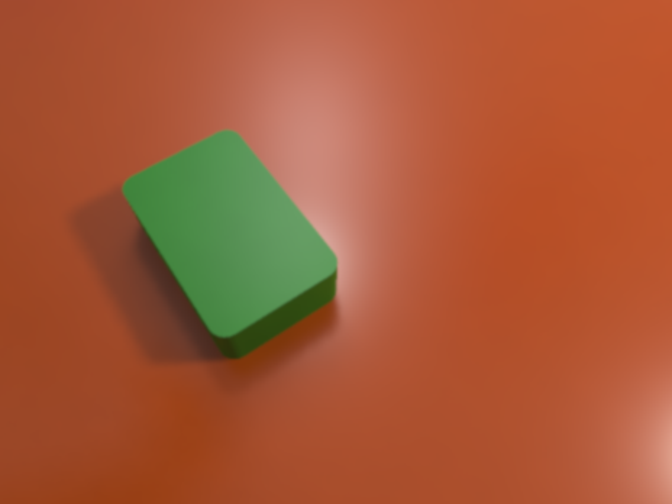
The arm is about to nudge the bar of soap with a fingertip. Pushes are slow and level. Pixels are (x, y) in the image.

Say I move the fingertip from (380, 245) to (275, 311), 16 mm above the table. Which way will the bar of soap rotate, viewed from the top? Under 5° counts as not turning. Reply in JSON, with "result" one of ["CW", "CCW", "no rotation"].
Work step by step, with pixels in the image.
In the image, it goes mostly left.
The center of mass is at (230, 239). Projected to the push's height, it's at (229, 233).
The push's line passes below the center of mass.
Pushing left, below the center of mass, turns it clockwise.
Answer: {"result": "CW"}
